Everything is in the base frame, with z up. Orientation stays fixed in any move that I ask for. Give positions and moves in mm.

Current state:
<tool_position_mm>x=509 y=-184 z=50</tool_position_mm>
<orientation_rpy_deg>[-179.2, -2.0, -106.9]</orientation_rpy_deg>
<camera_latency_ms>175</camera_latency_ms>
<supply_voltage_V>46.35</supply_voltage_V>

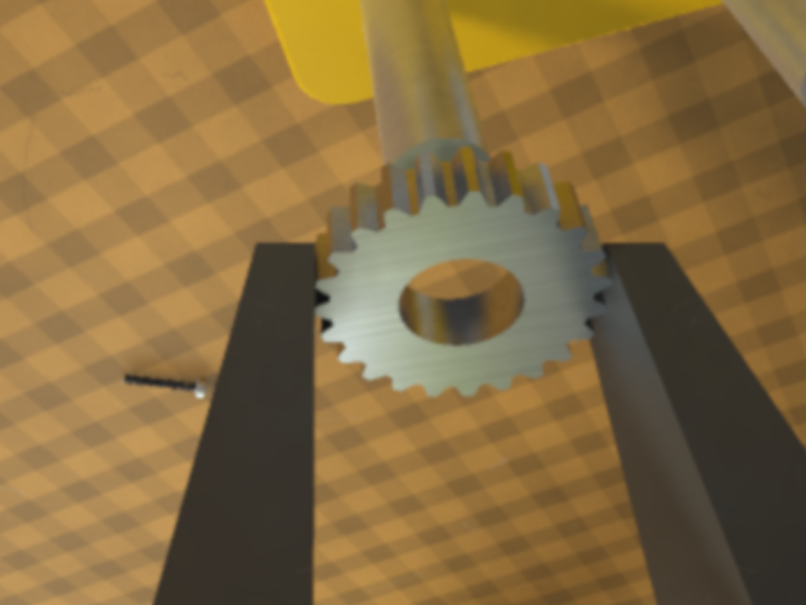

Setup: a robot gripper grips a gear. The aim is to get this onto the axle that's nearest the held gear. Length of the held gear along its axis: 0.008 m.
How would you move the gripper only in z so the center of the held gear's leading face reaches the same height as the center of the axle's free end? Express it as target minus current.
x=0 y=0 z=-8
